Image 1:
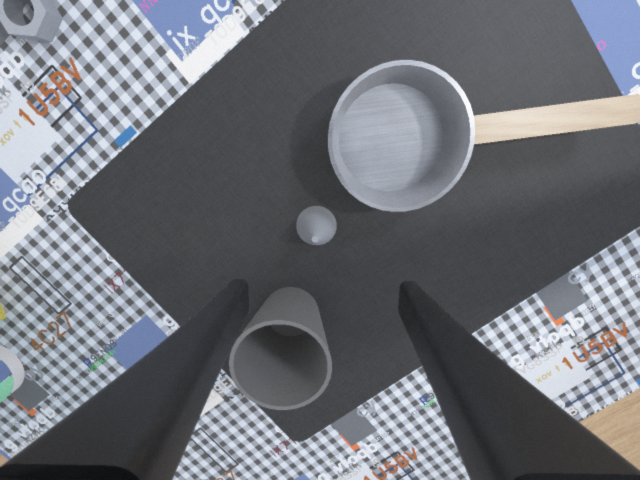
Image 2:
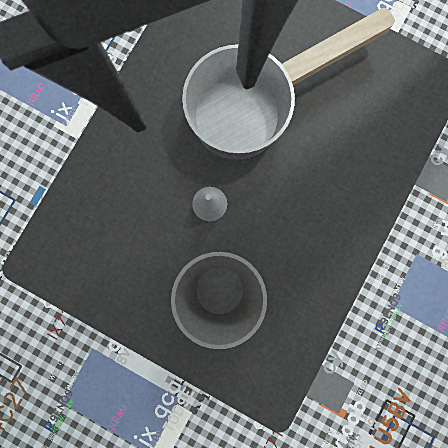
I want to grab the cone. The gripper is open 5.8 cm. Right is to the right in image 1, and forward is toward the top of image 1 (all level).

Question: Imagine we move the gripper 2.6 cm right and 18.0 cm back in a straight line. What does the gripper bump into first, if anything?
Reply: Nothing
